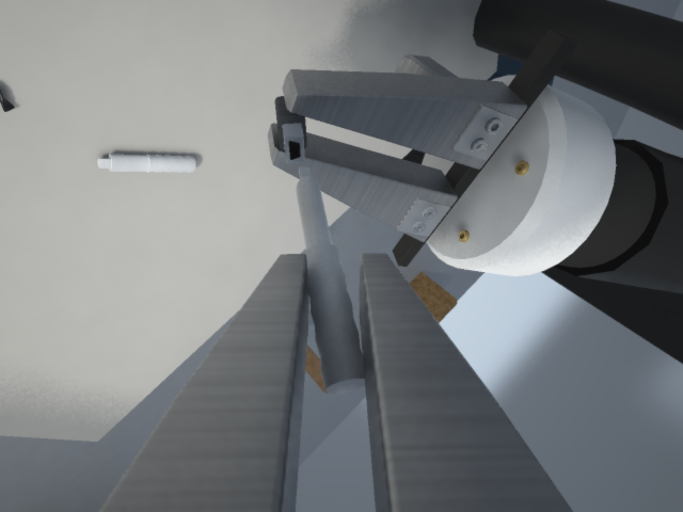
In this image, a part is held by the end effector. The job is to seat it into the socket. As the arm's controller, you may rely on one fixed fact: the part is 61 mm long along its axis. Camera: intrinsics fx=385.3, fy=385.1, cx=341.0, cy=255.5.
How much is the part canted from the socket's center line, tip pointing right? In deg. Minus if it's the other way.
-1.4

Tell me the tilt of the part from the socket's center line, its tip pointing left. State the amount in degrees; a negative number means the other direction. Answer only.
1.4

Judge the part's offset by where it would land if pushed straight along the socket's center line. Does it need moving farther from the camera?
No.

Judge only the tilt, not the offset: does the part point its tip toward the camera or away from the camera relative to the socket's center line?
toward

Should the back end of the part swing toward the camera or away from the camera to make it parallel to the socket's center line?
toward
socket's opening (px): (294, 150)
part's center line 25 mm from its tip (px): (318, 245)
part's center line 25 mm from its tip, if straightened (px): (314, 234)
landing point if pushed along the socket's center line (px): (301, 157)
